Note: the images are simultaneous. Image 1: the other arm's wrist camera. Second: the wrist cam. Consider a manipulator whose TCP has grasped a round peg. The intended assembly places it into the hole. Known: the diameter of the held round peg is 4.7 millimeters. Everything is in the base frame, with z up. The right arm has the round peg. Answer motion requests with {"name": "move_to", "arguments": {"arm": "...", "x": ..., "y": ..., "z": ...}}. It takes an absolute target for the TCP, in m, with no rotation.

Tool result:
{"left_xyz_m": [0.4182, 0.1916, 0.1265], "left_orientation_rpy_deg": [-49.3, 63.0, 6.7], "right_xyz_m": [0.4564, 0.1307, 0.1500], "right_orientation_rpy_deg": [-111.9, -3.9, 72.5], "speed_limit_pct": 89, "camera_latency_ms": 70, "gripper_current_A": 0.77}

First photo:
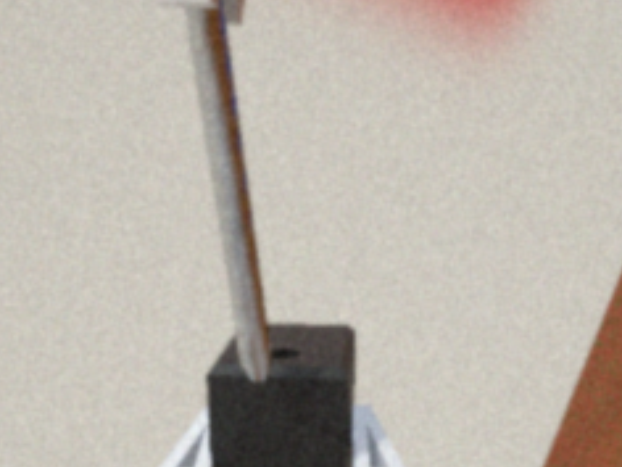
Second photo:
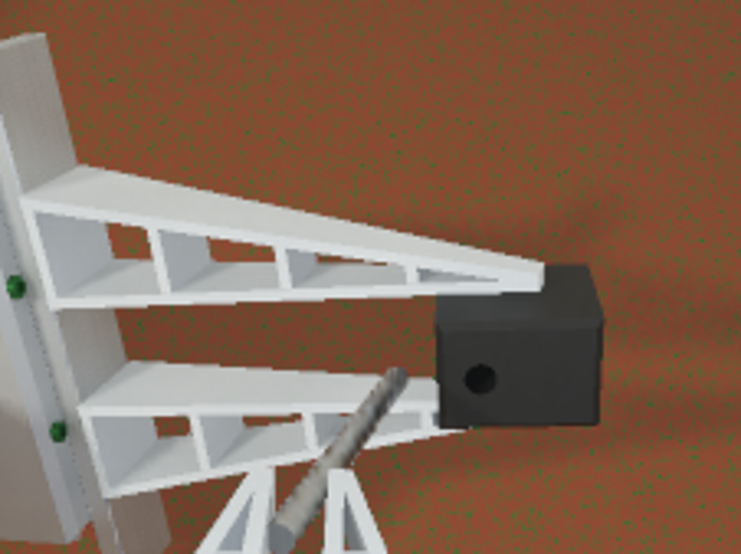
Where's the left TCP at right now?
[0.4182, 0.1916, 0.1265]
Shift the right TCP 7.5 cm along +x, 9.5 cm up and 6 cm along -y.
{"name": "move_to", "arguments": {"arm": "right", "x": 0.5314, "y": 0.0707, "z": 0.2450}}
